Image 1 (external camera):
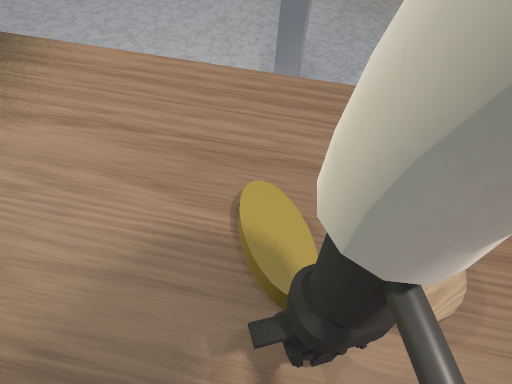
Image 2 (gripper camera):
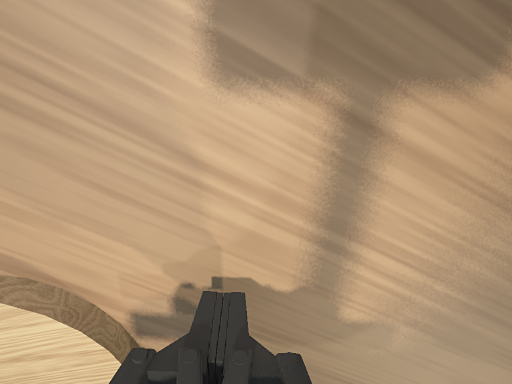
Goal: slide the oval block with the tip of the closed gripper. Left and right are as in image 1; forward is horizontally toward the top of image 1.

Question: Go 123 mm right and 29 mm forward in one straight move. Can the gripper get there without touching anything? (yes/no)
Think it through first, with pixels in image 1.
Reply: Path of the gripper's tip: [316, 348] to [464, 312]
Height above the table: 11 mm to 11 mm
After 49 mm, a finger hits the paddle at [382, 315].
Answer: no
